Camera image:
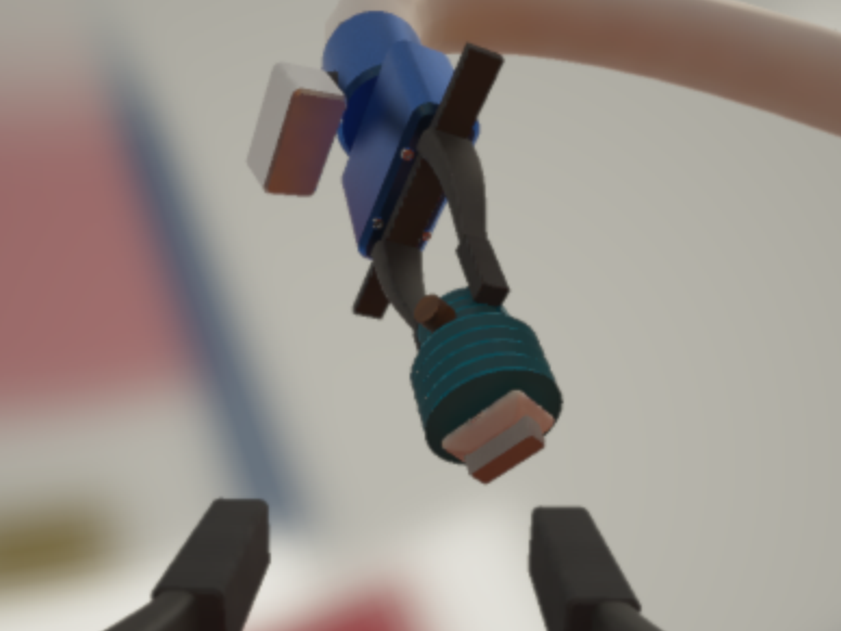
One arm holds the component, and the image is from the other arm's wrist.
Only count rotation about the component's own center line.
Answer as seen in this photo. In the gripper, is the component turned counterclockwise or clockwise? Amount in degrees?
clockwise, 27°
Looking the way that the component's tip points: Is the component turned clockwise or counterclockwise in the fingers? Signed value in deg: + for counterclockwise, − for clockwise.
27
